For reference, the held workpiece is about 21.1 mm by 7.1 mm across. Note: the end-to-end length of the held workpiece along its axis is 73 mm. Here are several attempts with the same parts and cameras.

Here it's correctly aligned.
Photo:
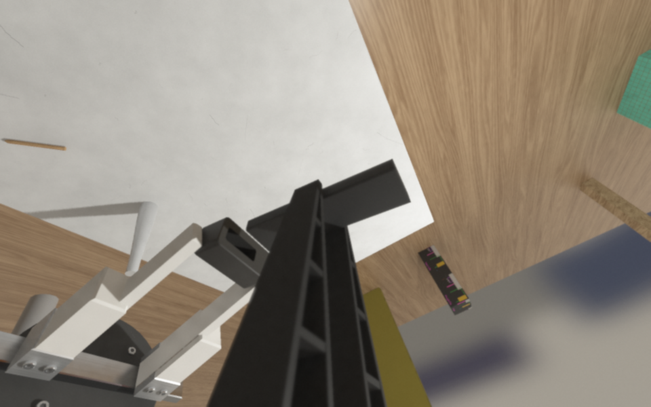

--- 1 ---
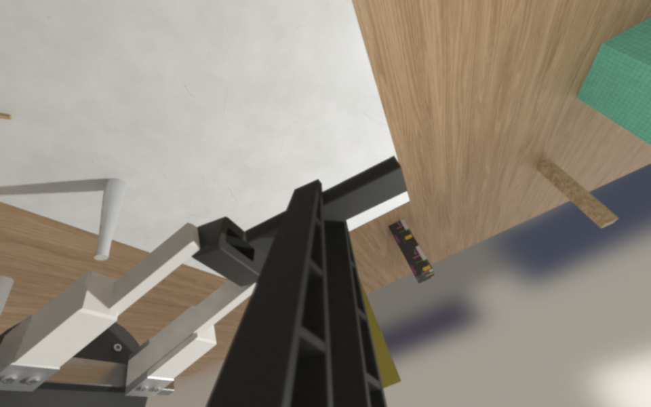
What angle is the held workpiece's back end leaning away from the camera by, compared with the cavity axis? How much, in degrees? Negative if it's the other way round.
5
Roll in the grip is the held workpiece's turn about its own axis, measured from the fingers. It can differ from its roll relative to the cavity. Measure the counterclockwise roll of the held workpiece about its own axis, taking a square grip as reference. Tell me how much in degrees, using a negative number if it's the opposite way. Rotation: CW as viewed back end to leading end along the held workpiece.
19
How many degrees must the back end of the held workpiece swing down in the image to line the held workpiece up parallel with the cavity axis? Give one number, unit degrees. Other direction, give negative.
8
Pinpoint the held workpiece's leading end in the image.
(259, 243)
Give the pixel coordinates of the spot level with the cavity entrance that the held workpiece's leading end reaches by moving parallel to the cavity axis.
(242, 249)
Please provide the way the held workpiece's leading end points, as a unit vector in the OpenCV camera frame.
[-0.88, 0.44, 0.17]

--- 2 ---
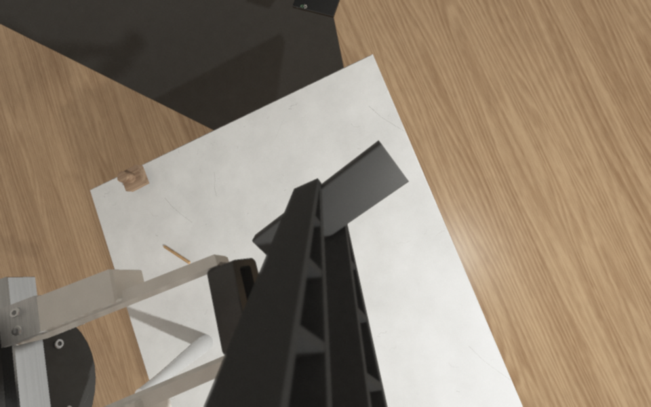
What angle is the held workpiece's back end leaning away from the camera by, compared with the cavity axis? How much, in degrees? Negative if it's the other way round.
1
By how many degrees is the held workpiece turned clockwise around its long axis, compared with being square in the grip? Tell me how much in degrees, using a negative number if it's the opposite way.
18
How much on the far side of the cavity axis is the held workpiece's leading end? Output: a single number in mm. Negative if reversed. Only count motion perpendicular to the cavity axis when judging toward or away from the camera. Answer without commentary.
6
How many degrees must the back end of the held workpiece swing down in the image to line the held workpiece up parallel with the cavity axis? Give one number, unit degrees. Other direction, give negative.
13
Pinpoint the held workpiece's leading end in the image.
(268, 251)
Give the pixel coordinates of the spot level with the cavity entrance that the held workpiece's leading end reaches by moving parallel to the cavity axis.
(250, 259)
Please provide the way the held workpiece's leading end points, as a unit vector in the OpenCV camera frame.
[-0.77, 0.57, 0.28]

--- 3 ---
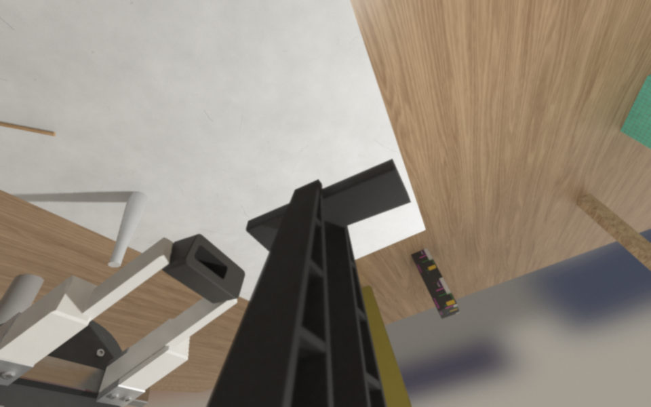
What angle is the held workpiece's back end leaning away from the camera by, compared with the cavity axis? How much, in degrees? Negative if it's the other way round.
0
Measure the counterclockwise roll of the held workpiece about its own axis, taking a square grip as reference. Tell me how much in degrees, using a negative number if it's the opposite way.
0
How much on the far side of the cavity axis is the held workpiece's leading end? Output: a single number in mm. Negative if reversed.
6
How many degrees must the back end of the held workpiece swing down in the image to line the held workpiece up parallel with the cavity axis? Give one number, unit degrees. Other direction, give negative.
5
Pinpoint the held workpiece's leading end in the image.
(260, 237)
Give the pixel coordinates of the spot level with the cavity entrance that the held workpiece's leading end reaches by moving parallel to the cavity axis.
(217, 250)
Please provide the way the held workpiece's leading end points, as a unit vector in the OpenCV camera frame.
[-0.88, 0.36, 0.32]

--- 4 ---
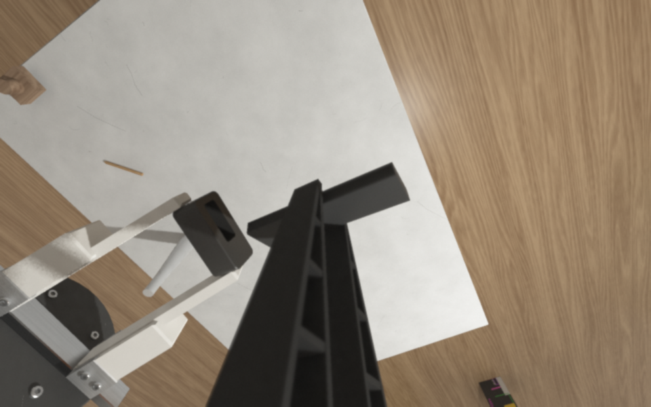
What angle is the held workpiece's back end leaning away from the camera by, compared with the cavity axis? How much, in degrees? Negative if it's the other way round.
1
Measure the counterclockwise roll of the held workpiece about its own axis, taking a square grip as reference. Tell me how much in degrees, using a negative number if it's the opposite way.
13
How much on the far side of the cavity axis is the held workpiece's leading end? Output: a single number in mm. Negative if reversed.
7
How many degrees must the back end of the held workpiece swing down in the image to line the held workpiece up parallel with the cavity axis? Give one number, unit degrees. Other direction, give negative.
1
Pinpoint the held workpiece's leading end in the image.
(261, 236)
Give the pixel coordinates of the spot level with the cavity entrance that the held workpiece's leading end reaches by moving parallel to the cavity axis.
(240, 244)
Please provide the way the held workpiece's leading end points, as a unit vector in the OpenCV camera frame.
[-0.87, 0.35, 0.36]

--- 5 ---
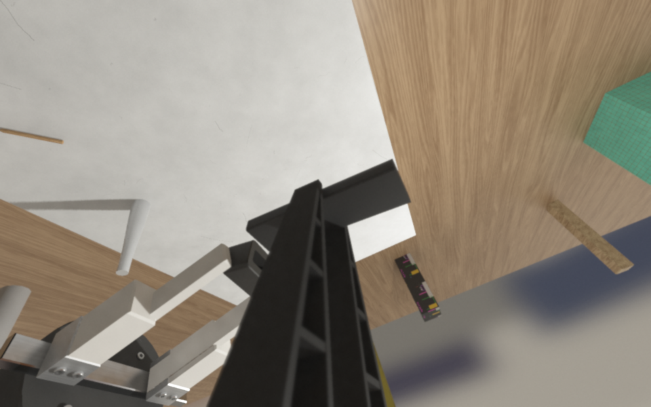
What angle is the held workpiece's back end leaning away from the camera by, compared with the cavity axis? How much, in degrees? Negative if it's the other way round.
-4
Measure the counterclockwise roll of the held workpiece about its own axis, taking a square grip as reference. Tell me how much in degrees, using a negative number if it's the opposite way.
0
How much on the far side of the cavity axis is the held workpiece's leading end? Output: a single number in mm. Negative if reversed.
-17
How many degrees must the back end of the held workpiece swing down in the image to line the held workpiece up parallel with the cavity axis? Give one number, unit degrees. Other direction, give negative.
4
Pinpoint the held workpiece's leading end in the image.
(260, 237)
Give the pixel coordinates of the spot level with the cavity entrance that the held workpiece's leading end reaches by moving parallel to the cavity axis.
(240, 243)
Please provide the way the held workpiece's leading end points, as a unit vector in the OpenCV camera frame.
[-0.88, 0.36, 0.32]
